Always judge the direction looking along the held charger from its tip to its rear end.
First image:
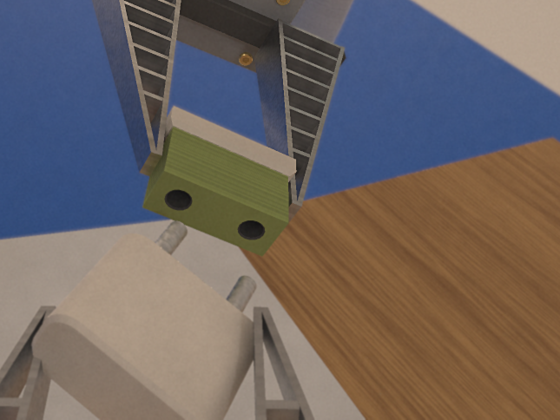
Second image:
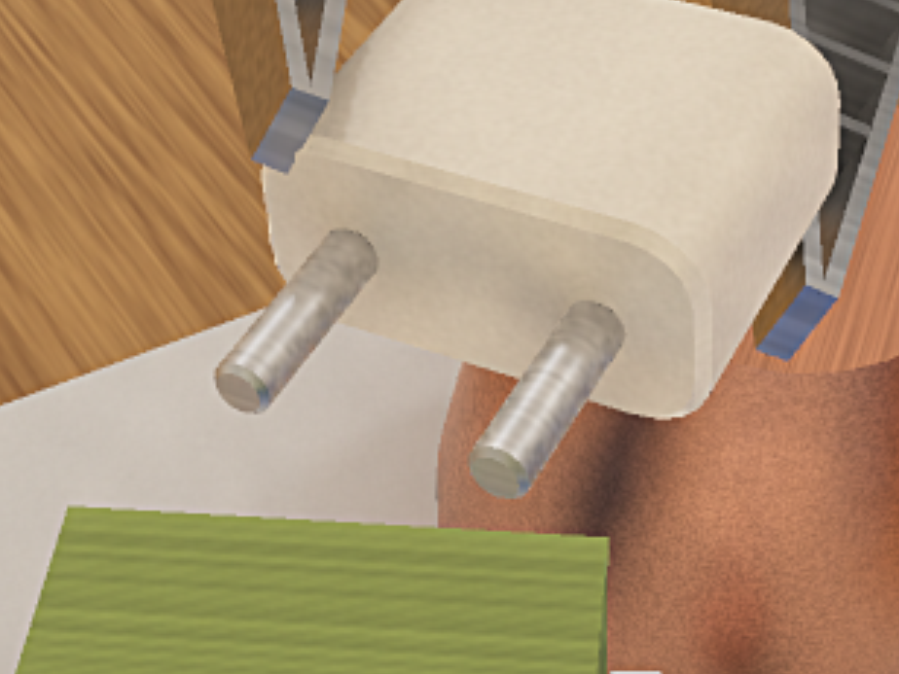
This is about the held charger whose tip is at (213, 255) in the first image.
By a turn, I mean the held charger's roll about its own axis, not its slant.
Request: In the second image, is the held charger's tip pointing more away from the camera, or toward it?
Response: Toward
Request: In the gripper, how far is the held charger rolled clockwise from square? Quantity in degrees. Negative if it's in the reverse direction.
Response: -31
